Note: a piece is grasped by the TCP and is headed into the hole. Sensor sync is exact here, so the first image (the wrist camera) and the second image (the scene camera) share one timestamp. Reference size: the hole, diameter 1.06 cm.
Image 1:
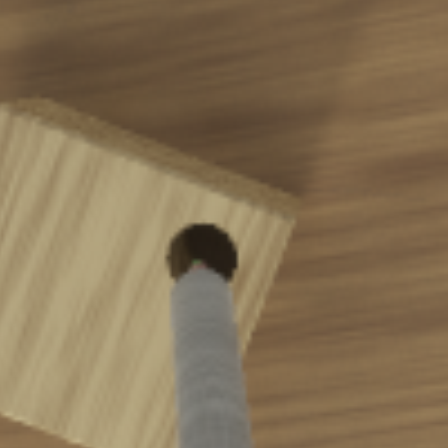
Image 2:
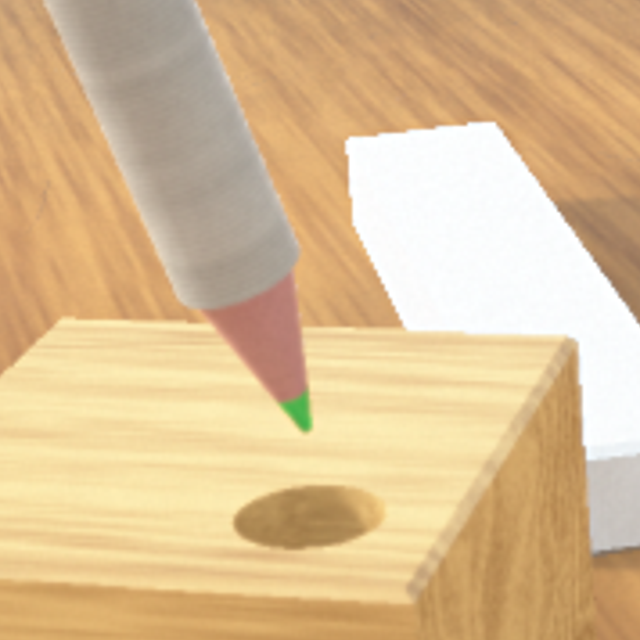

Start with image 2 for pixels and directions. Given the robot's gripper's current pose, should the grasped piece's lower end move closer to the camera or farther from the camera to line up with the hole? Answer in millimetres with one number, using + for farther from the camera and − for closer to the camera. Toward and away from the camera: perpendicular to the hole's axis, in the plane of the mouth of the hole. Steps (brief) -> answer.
Leading end at (307, 429), hole at (309, 516)
Gap along the axis ≈ 6.4 mm
Pushed straight in, it lands at (315, 515)
Its miss has a component of 0.4 px farther from the camera
Scale that way ≈ 5.96 px/mm
Offset = 0.4 / 5.96 = 0.1 mm
Answer: -0.1
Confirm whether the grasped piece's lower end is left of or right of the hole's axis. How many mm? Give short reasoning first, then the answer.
Leading end at (307, 429), hole at (309, 516)
Gap along the axis ≈ 6.4 mm
Pushed straight in, it lands at (315, 515)
Its miss has a component of 5.3 px right
Scale that way ≈ 14.67 px/mm
Offset = 5.3 / 14.67 = 0.4 mm
Answer: 0.4 mm right
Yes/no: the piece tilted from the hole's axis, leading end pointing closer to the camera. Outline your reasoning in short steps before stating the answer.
If it were straight, the piece would be seen about 68° from end-on
It's seen about 61° from end-on
Its tail end leans 68 - 61 = 7° closer to the camera, so its leading end points farther from the camera
Answer: No
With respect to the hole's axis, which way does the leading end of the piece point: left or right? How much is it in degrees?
16° right
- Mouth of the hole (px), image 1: (202, 259)
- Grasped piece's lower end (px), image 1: (197, 261)
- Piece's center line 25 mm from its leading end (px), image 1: (204, 337)
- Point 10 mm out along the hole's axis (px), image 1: (195, 267)
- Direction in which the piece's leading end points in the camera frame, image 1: [-0.02, -0.53, 0.85]
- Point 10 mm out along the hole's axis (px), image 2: (297, 380)
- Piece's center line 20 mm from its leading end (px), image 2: (198, 180)
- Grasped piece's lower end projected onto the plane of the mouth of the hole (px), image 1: (201, 256)
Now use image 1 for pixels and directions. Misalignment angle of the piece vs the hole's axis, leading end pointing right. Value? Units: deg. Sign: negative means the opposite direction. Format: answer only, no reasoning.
-7
